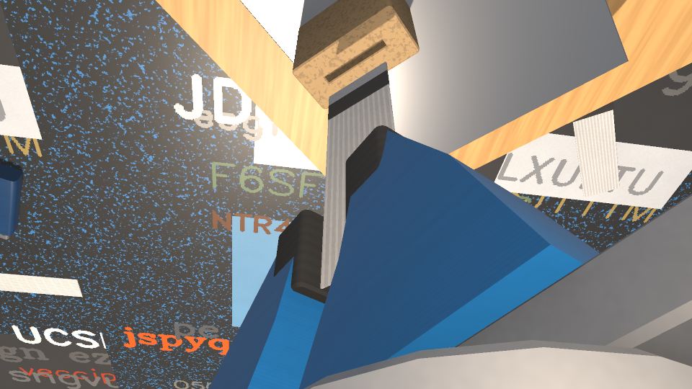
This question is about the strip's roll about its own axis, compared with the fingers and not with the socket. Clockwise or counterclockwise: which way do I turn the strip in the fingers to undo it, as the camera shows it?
counterclockwise
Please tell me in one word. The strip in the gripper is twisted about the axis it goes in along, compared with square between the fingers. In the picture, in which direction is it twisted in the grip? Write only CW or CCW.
CW
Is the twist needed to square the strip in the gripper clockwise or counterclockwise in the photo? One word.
counterclockwise
